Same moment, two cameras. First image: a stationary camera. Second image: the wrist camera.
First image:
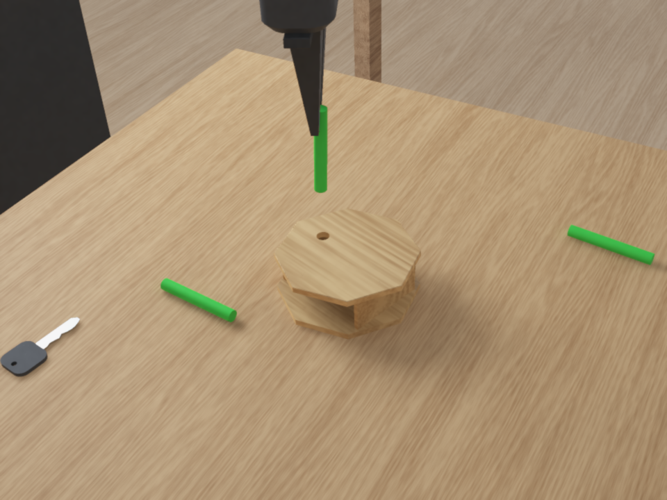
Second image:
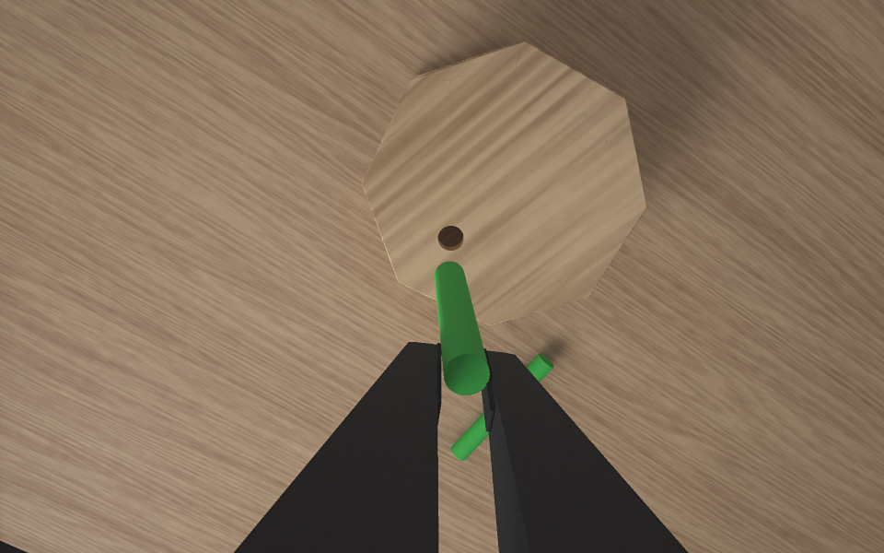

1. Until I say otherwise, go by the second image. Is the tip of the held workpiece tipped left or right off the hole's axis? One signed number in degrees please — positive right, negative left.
-2

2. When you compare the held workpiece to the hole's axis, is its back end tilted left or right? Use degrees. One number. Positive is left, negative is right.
-2

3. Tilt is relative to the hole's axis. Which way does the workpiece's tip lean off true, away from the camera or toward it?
Away

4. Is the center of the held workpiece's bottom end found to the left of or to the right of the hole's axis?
Left

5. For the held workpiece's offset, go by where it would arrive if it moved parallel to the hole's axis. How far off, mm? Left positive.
1.2 mm

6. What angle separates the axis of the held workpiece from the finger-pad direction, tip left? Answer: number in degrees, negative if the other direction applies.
2
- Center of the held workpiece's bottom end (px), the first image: (320, 189)
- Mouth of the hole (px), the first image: (323, 236)
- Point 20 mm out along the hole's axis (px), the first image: (321, 213)
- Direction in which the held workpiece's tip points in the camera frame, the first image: [-0.01, 0.76, 0.65]
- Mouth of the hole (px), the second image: (450, 238)
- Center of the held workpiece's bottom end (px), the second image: (449, 275)
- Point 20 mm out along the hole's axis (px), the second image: (452, 255)
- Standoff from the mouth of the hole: 39.9 mm
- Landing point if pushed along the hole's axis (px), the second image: (447, 237)
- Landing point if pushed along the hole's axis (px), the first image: (323, 234)
